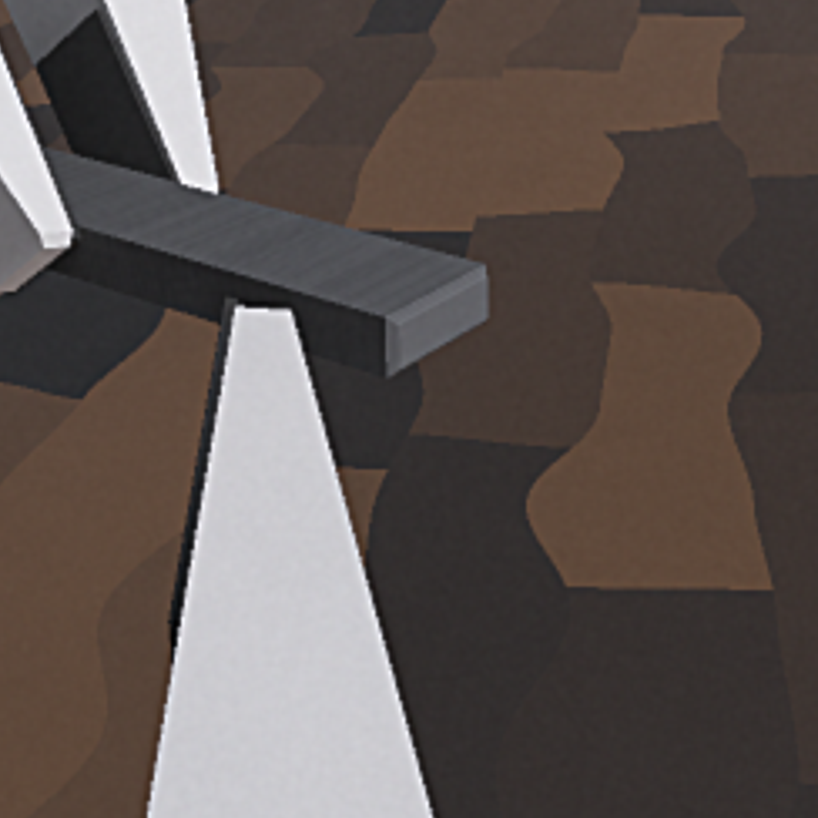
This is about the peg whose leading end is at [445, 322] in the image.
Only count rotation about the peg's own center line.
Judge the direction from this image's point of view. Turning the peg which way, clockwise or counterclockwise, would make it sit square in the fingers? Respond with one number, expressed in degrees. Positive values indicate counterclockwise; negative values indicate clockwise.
-13
